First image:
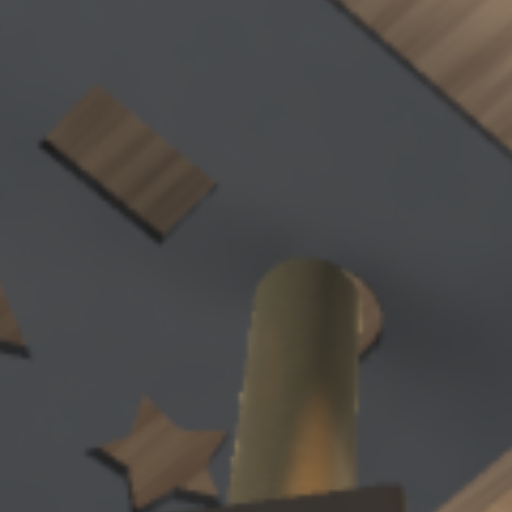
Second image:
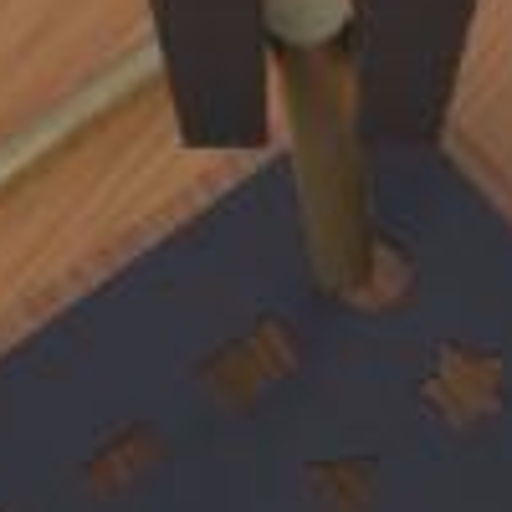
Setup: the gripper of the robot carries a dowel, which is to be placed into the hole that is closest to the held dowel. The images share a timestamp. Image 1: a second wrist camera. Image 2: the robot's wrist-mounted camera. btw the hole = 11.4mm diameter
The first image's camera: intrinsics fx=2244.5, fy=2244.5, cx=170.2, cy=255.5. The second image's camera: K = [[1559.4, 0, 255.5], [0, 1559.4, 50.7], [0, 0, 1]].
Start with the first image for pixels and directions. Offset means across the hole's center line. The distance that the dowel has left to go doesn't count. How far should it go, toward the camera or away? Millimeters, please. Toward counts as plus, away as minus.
-3.5 mm
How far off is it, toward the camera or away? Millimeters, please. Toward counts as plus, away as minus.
+3.5 mm
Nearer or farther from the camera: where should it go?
farther
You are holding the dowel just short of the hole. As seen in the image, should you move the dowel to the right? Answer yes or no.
Yes
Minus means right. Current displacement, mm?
1.1 mm
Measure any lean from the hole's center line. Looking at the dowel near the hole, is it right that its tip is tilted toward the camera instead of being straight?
No
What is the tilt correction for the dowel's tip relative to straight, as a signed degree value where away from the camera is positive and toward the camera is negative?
-6°
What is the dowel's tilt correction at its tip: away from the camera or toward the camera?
The tip needs 6° toward the camera.
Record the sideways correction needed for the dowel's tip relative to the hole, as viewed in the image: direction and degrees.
Right, 2°
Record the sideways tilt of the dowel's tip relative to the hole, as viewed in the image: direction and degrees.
Left, 2°
